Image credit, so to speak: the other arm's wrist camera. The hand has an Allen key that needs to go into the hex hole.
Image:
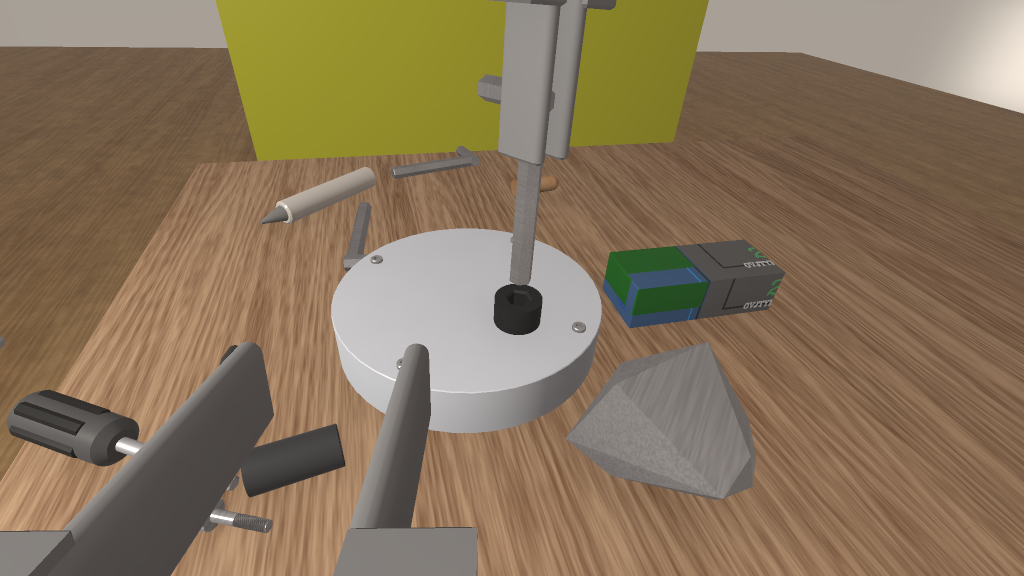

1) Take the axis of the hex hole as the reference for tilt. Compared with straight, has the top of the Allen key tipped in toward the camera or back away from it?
It has tipped 5 degrees back away from the camera.
